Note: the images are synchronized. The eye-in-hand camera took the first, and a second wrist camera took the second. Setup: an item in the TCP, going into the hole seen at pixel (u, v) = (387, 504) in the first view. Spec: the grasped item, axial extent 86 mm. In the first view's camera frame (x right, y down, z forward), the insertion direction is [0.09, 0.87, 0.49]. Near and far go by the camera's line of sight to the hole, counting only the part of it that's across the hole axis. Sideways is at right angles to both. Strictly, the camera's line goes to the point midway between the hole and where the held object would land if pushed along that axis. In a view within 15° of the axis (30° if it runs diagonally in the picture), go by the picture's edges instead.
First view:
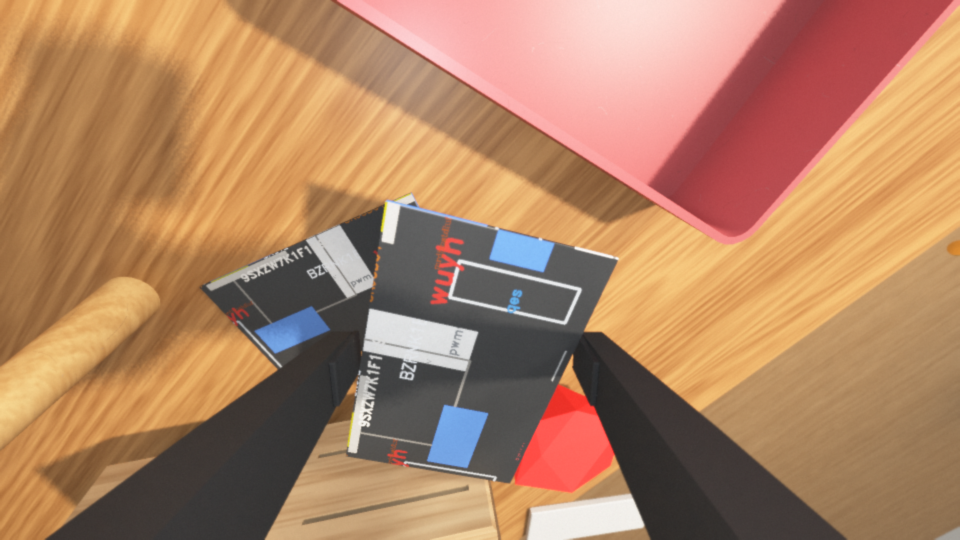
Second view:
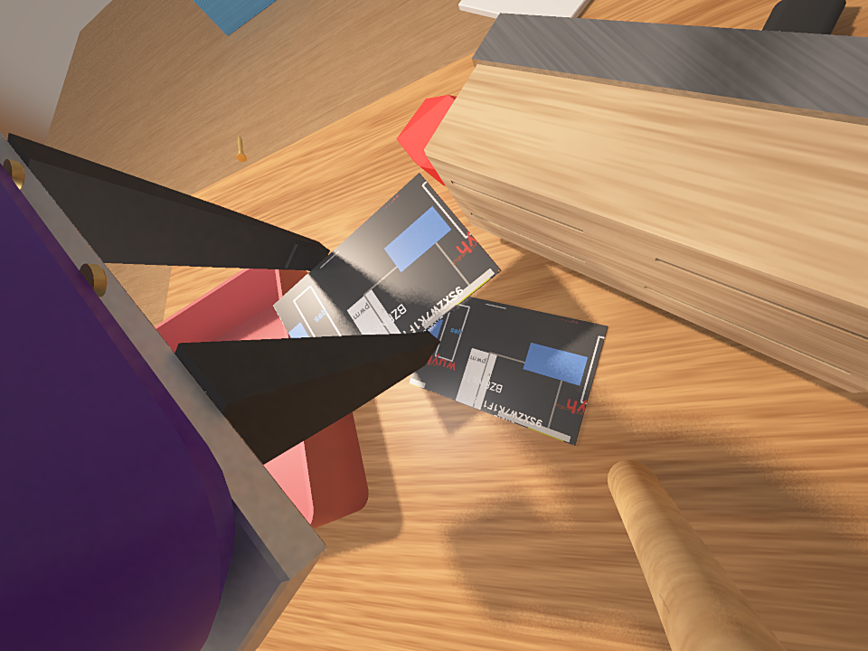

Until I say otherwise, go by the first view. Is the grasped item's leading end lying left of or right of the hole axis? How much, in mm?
Right, 16.0 mm

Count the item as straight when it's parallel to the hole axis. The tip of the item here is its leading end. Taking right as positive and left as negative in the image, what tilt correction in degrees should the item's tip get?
19°

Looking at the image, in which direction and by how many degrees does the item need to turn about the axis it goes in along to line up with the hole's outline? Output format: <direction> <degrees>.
counterclockwise 9
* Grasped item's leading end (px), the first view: (430, 469)
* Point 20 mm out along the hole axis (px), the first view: (373, 467)
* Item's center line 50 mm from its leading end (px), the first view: (467, 352)
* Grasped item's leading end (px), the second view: (458, 218)
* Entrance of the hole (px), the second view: (510, 204)
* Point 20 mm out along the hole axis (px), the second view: (479, 252)
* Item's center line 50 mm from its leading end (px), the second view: (362, 300)
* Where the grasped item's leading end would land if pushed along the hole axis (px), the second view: (474, 192)
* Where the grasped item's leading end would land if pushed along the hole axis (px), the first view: (435, 490)
